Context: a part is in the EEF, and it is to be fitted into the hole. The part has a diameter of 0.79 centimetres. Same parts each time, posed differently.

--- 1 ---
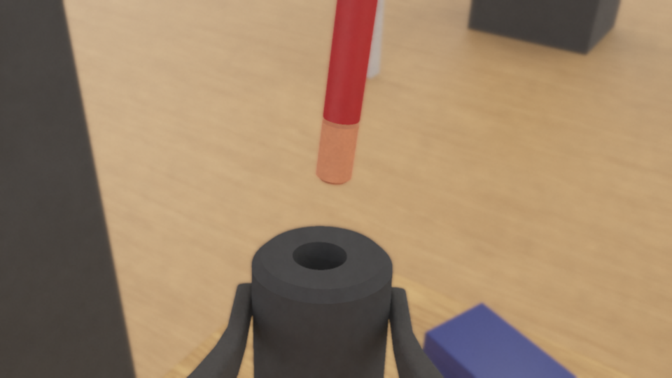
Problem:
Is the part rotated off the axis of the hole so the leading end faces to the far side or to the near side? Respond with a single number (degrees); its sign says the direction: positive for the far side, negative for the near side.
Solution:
0
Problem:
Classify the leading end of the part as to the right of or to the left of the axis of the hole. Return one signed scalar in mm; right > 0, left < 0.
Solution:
2.4
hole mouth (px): (319, 255)

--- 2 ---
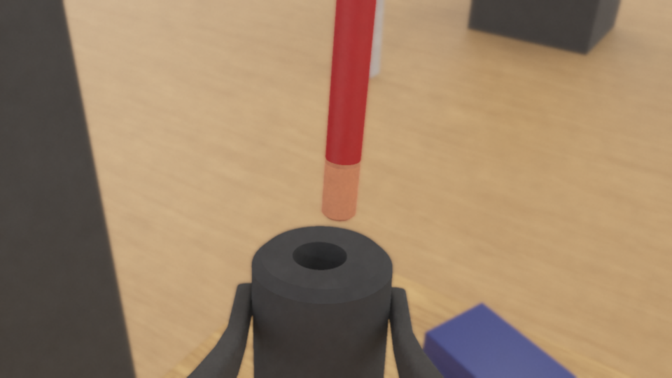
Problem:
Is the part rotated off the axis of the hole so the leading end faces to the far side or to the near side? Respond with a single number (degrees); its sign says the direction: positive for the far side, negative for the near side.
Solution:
1
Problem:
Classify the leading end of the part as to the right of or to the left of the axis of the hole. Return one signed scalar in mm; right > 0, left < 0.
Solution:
3.8
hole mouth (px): (319, 255)

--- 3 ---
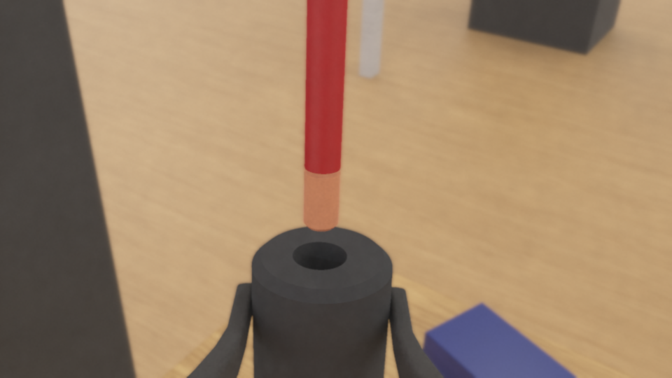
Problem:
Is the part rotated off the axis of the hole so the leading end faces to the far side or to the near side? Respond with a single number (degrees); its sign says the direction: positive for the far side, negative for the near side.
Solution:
0
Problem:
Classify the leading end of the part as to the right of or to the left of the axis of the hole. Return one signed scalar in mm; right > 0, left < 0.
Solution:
0.0
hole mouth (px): (319, 255)

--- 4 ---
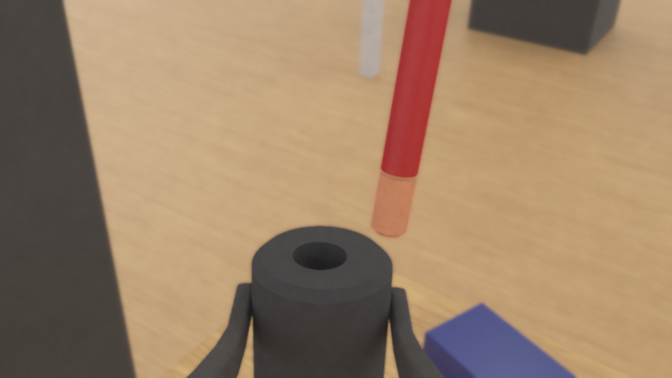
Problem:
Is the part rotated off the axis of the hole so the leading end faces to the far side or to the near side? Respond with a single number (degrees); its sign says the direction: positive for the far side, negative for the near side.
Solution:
-4
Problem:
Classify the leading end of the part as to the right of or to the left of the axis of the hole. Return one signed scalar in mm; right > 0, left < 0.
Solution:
14.8
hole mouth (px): (319, 255)
